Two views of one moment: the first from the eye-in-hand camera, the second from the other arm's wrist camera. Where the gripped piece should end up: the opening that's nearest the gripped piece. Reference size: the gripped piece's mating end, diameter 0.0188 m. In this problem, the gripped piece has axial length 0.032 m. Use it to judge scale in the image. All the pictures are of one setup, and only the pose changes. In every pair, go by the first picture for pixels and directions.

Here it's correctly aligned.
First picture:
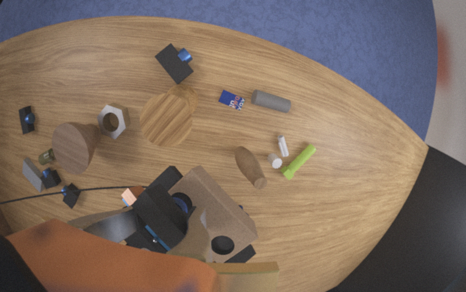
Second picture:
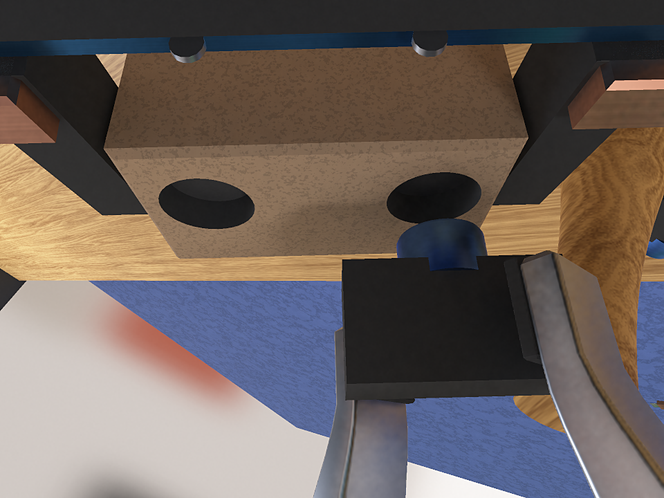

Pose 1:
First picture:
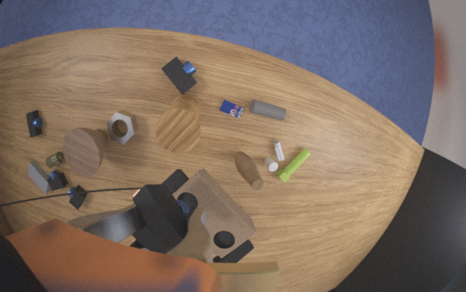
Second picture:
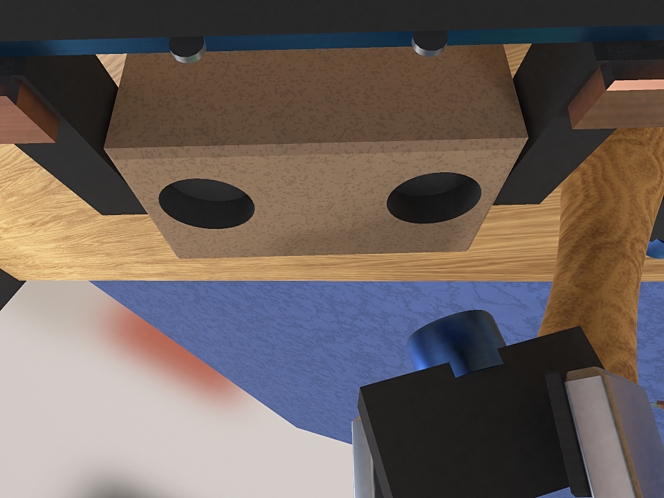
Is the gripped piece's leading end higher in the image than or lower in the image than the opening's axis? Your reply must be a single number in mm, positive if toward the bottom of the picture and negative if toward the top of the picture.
-2
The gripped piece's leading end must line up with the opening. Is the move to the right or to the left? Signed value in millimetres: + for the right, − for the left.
-2
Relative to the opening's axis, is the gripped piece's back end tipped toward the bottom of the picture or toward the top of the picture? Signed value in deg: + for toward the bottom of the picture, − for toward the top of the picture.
-8
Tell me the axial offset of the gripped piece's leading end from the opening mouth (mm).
30 mm

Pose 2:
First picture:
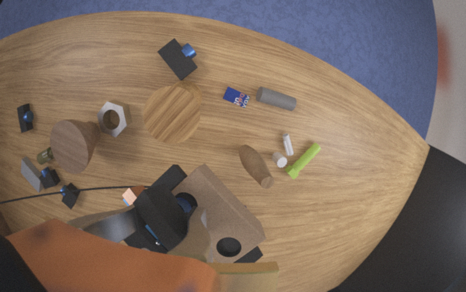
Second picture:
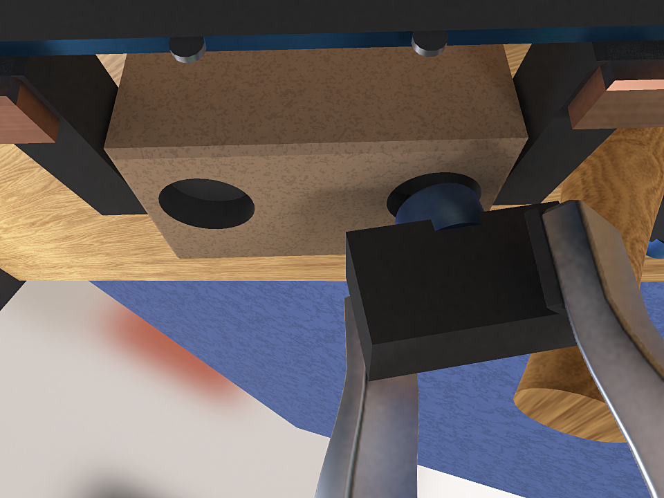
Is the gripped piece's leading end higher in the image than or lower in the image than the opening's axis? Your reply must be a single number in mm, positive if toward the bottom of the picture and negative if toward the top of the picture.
2
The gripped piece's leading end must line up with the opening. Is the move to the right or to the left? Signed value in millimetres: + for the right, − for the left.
1
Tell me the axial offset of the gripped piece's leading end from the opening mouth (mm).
4 mm
